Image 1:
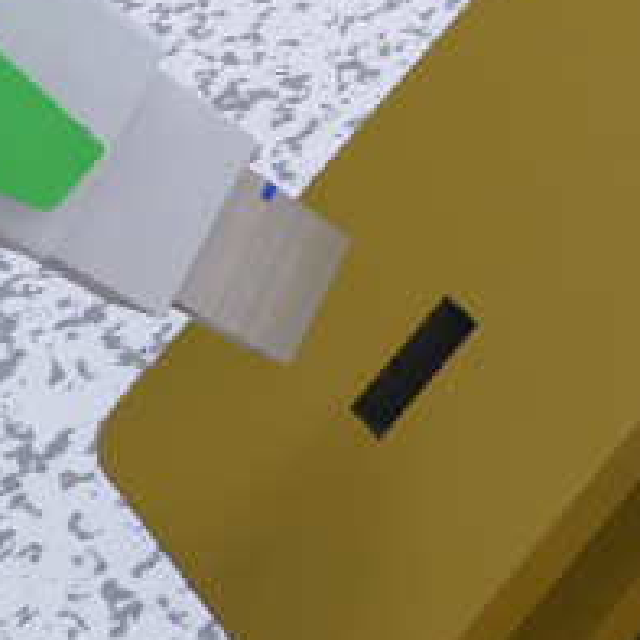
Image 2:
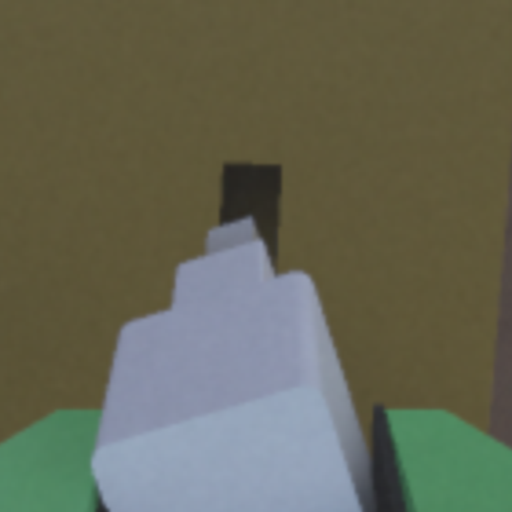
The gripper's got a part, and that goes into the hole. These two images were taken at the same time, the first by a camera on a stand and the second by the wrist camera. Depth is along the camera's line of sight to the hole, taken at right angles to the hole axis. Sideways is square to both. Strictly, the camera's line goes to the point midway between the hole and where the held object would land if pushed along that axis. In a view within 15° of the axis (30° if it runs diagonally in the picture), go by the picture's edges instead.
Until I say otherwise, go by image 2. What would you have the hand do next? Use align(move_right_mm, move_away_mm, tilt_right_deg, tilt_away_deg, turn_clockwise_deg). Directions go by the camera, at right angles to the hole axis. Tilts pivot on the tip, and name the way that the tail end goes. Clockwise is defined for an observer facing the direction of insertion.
align(-0.4, 0.0, 0, 0, 21)
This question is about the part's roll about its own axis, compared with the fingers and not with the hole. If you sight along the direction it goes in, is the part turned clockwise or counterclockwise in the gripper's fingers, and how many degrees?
Counterclockwise, 17.8 degrees
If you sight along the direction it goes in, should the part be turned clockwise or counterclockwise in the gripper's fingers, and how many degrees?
Clockwise, 17.8 degrees
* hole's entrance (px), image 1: (413, 366)
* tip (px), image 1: (306, 298)
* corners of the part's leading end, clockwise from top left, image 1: (321, 235), (350, 242), (290, 363), (261, 354)
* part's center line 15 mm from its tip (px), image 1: (201, 231)
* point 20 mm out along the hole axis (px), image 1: (291, 288)
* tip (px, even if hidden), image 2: (252, 287)
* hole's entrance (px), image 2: (248, 235)
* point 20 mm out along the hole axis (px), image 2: (247, 293)
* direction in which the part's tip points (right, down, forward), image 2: [0.00, -0.19, 0.98]
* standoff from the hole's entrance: 18.1 mm
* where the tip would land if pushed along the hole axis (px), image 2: (252, 235)
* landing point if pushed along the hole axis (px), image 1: (415, 368)
